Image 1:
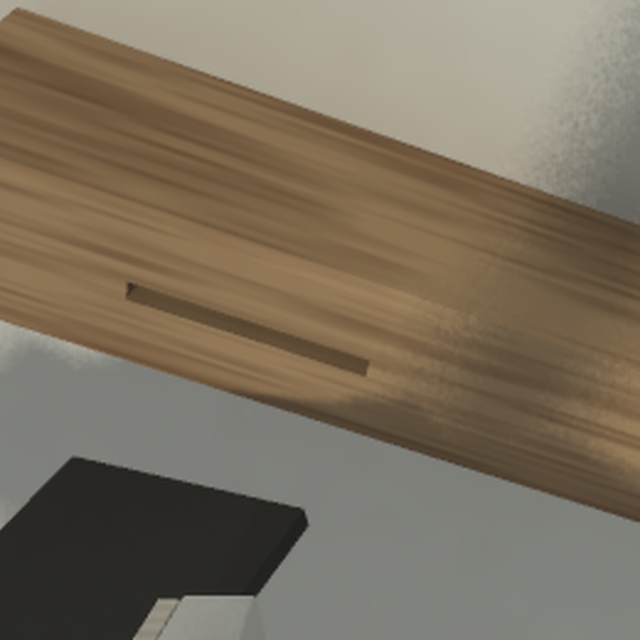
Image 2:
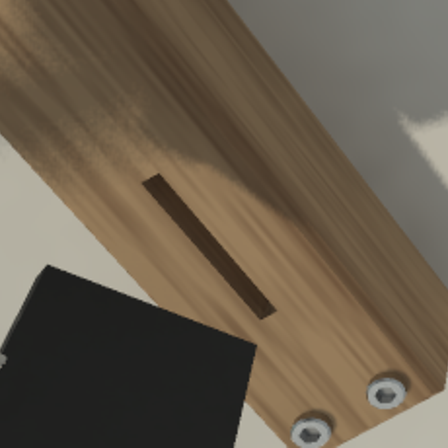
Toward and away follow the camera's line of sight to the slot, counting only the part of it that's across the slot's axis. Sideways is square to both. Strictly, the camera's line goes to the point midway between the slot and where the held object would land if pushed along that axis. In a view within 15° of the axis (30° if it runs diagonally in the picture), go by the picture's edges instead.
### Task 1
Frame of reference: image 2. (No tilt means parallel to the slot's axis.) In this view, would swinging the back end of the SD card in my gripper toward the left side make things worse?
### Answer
No
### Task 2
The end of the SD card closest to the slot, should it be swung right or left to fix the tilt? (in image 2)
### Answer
It should be swung right.
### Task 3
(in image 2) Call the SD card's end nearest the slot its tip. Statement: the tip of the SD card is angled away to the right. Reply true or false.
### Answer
false
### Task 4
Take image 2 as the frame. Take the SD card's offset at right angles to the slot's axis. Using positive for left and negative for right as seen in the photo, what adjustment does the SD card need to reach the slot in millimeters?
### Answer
-2.1 mm
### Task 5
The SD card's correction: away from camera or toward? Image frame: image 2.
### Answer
Away from the camera.
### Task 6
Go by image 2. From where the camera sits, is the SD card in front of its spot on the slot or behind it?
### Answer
in front
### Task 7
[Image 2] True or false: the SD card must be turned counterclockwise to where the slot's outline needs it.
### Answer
False
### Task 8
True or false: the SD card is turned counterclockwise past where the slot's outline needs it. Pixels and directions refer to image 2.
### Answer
True
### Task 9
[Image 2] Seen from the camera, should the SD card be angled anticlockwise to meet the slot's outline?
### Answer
No
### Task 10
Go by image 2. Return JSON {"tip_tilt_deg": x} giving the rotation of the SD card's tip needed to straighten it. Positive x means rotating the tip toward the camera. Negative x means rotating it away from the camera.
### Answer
{"tip_tilt_deg": -4}
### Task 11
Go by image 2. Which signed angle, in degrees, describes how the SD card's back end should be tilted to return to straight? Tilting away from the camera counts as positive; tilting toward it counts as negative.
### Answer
-4°
